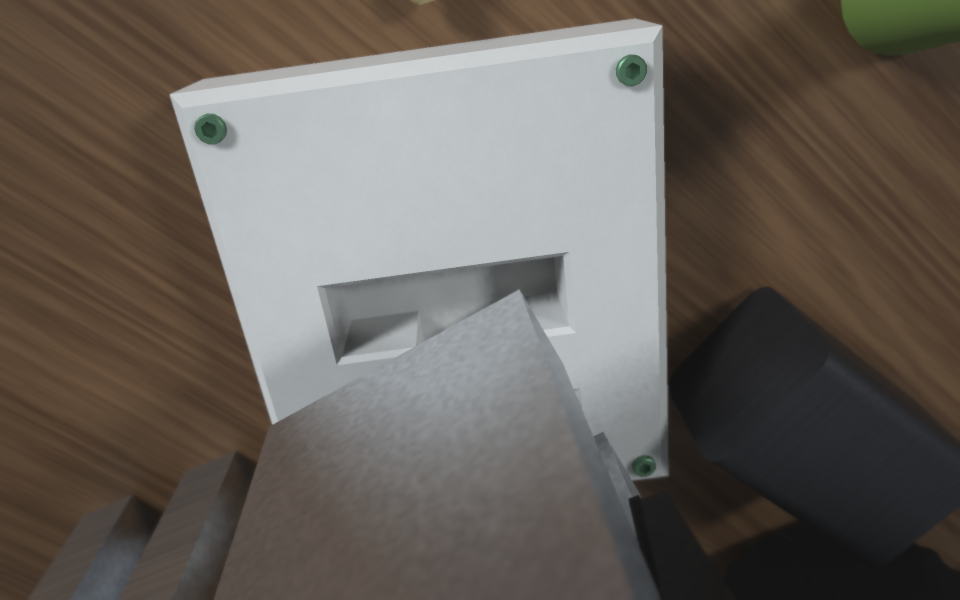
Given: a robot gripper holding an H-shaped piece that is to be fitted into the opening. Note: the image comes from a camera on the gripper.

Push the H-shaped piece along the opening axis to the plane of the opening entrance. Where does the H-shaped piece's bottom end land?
(460, 377)

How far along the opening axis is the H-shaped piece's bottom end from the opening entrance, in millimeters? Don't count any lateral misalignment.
24.0 mm

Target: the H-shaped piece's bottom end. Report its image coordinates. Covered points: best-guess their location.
(463, 460)

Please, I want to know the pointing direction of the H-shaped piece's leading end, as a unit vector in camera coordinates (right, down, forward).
[-0.09, -0.40, 0.91]

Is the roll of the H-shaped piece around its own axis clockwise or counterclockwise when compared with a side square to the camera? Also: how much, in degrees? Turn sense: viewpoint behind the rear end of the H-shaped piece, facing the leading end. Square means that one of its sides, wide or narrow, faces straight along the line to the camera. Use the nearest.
24.3 degrees counterclockwise

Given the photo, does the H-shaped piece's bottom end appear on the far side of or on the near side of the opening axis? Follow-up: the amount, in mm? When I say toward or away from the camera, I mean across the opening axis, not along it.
0.0 mm

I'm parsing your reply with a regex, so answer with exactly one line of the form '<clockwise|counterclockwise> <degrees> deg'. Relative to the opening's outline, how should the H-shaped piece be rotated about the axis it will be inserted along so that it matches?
clockwise 21.8 deg

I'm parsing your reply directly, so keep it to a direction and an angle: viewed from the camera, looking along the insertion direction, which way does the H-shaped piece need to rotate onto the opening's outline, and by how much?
clockwise 21.8°

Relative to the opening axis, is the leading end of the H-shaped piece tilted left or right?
left

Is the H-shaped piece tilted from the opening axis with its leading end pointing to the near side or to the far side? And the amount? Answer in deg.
1.3 degrees to the far side

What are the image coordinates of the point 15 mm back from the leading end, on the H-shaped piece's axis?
(471, 530)

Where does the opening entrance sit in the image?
(460, 377)
